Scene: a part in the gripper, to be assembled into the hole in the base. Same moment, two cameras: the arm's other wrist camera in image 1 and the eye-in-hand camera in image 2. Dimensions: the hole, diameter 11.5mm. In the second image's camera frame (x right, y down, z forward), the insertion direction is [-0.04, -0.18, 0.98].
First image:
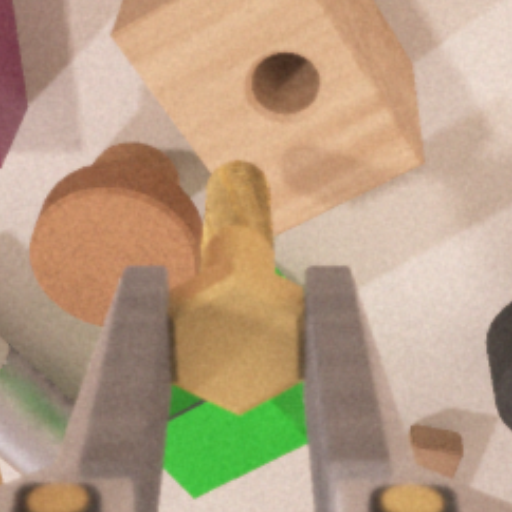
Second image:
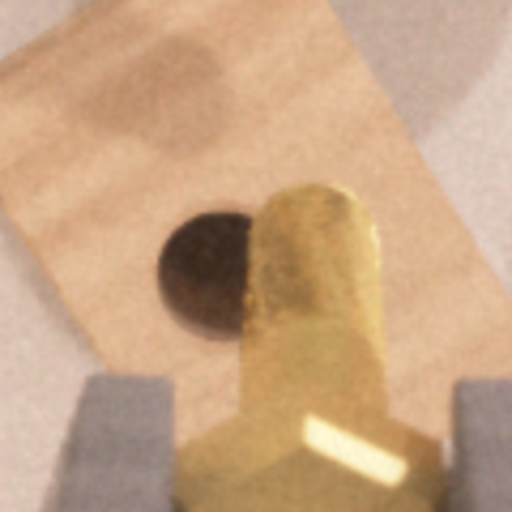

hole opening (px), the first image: [285, 86]
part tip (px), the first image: [238, 189]
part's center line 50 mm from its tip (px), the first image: [236, 330]
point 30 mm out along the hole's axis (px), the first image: [279, 178]
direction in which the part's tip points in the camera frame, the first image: [0.02, -0.38, 0.93]
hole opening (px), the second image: [222, 278]
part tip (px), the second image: [314, 239]
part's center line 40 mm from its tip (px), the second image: [312, 458]
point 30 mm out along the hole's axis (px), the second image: [232, 340]
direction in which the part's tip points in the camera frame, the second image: [0.02, -0.38, 0.93]
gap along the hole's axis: 22.6 mm
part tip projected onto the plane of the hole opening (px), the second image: [298, 203]
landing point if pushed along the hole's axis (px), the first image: [246, 120]
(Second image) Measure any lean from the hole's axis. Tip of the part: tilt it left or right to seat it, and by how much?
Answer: Left by 3°
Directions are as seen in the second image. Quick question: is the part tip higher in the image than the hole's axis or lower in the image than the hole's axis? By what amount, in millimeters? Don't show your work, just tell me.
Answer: higher, 6.5 mm
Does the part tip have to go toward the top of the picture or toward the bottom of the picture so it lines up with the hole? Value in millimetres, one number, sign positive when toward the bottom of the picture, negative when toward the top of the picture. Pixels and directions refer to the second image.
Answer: 6.5
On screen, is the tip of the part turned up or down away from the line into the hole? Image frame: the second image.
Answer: up
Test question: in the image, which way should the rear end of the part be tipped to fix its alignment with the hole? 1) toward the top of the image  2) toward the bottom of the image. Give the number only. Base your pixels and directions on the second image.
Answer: 1
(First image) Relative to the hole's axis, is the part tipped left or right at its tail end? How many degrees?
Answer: right, 2 degrees
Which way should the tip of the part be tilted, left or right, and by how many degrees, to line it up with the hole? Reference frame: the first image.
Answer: Right, 2 degrees
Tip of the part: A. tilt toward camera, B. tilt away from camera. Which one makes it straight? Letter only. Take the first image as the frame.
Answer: A
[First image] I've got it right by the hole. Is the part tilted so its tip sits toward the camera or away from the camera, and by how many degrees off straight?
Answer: Tip away from the camera, 12°
